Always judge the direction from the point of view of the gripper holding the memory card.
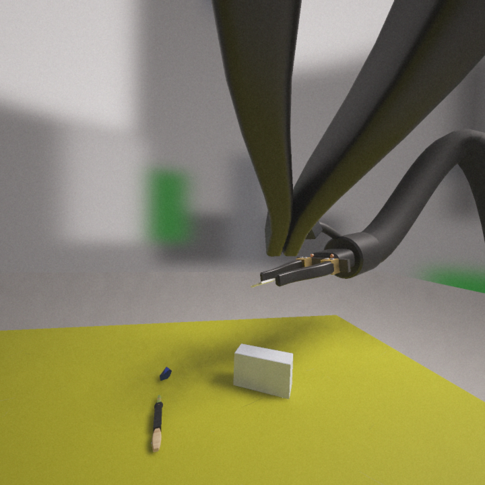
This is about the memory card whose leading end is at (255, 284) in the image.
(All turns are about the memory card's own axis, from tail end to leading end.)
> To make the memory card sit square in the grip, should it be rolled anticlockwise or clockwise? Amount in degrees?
anticlockwise, 20 degrees

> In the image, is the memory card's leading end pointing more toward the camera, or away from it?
toward
